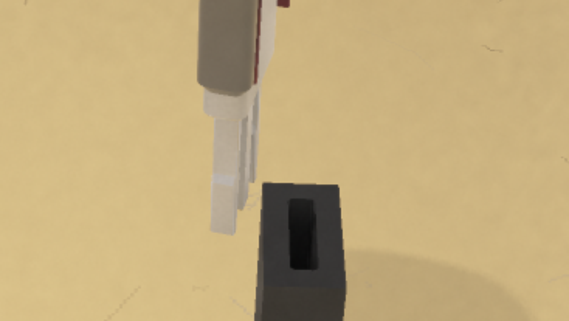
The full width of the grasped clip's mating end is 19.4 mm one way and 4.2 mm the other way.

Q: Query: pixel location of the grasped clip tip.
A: [233, 203]

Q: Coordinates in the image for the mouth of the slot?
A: [302, 233]

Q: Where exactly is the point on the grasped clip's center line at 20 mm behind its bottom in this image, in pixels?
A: [238, 108]

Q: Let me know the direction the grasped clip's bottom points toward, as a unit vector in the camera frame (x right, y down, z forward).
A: [-0.09, 0.80, 0.60]

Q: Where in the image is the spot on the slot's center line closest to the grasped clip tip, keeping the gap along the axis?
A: [304, 208]

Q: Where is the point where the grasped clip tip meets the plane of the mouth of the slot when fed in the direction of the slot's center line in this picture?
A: [232, 228]

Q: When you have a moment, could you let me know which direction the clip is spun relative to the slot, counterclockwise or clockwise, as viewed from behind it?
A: Clockwise

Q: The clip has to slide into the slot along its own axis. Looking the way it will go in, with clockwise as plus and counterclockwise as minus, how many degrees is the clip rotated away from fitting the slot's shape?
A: +13°

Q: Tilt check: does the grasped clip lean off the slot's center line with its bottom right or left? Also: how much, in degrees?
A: 0 degrees

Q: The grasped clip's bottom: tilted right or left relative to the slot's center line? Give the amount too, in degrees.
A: 0 degrees

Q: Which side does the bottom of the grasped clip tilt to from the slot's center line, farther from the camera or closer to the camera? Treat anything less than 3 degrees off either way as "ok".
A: ok

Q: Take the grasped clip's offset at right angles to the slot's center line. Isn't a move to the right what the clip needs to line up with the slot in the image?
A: Yes

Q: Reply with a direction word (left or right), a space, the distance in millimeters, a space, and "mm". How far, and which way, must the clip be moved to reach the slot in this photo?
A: right 12.5 mm

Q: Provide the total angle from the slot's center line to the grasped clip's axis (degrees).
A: 0 degrees
